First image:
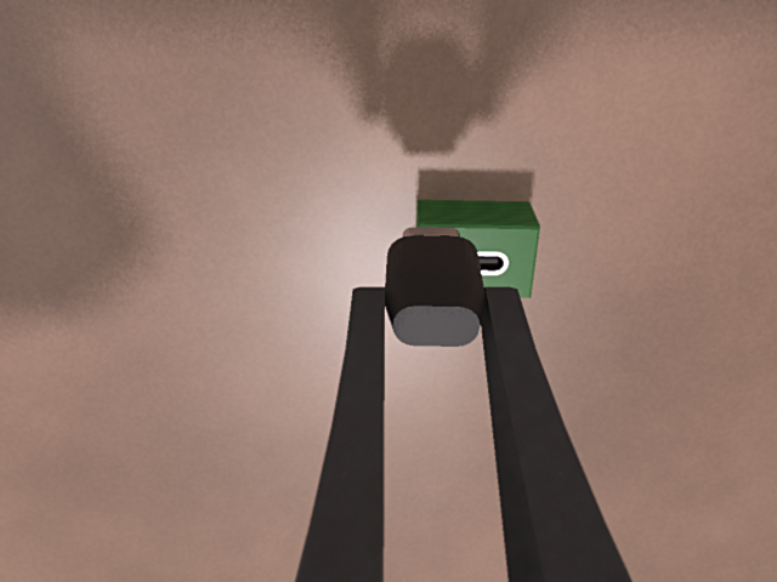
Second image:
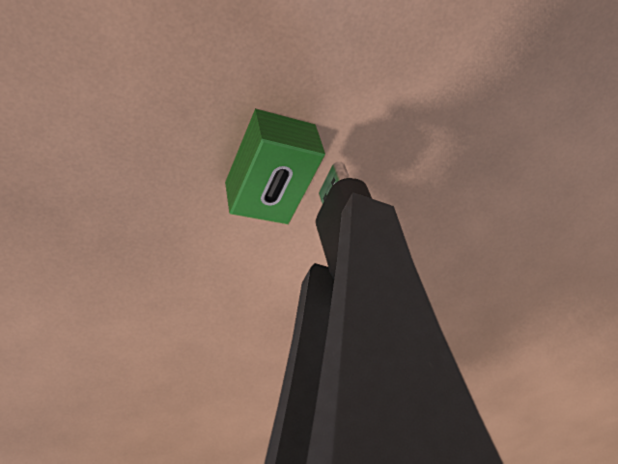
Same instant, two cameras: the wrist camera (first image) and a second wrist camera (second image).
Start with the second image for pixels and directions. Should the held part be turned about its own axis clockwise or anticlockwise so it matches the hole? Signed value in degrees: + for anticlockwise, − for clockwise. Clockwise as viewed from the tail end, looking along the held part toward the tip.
-1
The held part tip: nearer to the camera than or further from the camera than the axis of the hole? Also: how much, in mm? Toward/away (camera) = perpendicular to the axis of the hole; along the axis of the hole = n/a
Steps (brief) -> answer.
The second image: tip at (331,179), hole at (276,186)
The first image: tip at (431,234), hole at (476,263)
Let g be the gap along the axis, d the offset away from the second image's camera, and s the offset to the right in the second image
s ≈ 10.1 mm
In the second image it looks 0.9 mm out along the axis: 0.66 g + 0.75 d - 0.05 s = 0.9
In the first image it looks -5.5 mm across the axis (right is positive): 0.94 d - 0.33 s = -5.5
Solving: g = 4.7 mm, d = -2.3 mm
=> nearer, 2.3 mm
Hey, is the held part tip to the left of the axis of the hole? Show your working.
Tip at (331,179), hole at (276,186)
Gap along the axis ≈ 4.8 mm
Pushed straight in, it lands at (325,162)
Its miss has a component of 53.9 px to the right
Scale that way ≈ 5.35 px/mm
Offset = 53.9 / 5.35 = 10.1 mm
=> no
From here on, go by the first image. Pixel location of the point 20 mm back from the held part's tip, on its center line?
(435,305)
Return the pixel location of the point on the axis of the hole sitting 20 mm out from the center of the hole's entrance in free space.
(492,332)
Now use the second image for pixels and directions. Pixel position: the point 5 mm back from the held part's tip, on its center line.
(337,196)
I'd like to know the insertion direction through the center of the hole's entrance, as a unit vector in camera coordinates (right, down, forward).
[-0.18, -0.70, 0.69]
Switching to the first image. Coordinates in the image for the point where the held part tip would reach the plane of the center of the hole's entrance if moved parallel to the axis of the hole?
(429,221)
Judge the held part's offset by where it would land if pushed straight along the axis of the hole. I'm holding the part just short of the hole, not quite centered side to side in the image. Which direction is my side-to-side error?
Leftward.
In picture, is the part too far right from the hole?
No
